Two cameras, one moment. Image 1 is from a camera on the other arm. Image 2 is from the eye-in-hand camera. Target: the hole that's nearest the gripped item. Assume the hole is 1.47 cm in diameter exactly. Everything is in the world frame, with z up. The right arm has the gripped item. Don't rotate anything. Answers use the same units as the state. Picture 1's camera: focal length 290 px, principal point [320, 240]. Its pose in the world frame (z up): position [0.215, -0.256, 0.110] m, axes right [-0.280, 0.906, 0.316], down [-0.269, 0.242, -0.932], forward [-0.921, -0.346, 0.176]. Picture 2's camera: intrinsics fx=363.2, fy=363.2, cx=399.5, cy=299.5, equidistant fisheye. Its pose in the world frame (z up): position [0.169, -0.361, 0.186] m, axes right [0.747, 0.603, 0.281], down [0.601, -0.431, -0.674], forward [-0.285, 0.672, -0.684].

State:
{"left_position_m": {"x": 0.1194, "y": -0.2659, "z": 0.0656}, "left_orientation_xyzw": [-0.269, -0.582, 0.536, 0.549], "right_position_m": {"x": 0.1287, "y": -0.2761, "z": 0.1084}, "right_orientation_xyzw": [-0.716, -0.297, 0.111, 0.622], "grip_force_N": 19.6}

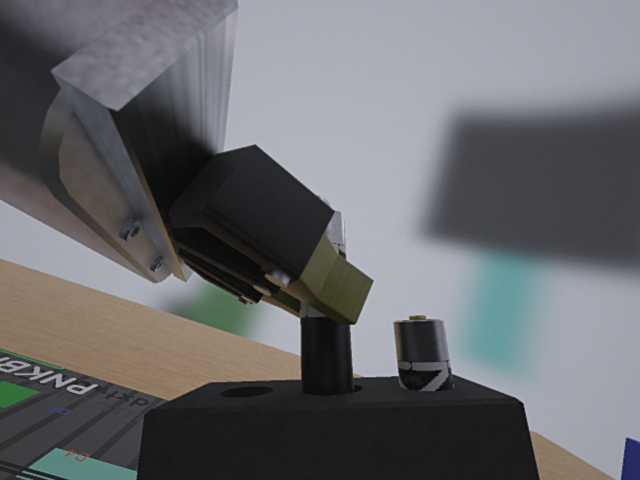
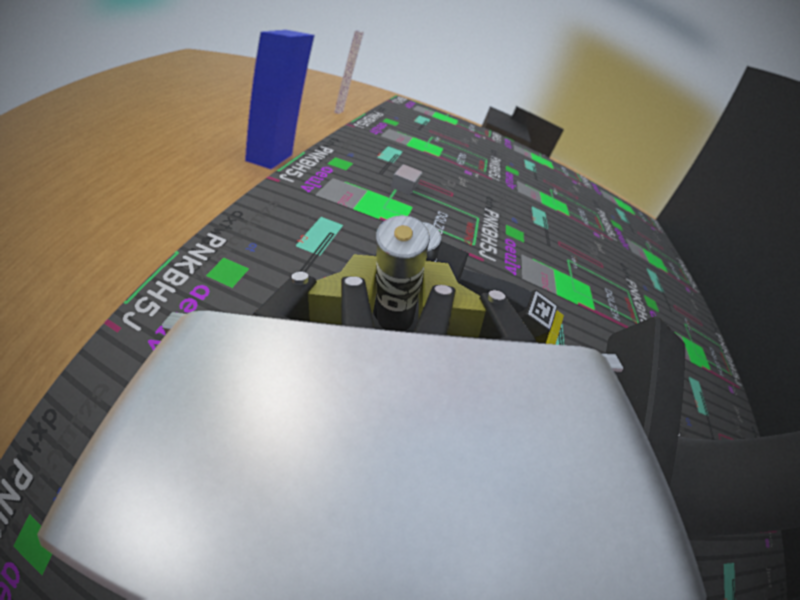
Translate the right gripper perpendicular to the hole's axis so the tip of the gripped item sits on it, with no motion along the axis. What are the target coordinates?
{"x": 0.1252, "y": -0.2747, "z": 0.1090}
